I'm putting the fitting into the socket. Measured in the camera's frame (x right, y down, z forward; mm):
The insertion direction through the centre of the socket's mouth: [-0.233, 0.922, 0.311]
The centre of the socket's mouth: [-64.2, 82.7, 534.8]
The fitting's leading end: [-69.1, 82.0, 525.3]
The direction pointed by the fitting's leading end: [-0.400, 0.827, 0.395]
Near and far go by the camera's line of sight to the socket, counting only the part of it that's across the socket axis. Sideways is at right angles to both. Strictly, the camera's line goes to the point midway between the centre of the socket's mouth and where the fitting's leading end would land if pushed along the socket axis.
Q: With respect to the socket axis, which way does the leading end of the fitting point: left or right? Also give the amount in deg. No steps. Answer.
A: 10° left
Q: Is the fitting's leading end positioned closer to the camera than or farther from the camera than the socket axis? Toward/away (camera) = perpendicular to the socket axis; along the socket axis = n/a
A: Closer
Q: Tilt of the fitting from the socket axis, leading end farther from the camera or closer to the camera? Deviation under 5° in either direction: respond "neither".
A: Farther
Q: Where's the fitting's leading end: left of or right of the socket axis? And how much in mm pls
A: 5.7 mm left
